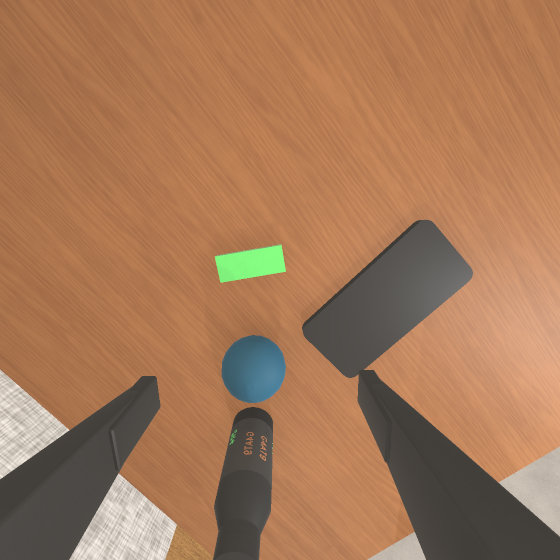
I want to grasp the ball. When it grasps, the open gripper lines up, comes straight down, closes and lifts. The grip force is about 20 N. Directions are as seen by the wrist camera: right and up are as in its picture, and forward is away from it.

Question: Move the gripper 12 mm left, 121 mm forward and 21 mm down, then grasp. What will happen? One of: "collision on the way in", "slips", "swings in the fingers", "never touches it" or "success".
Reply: success
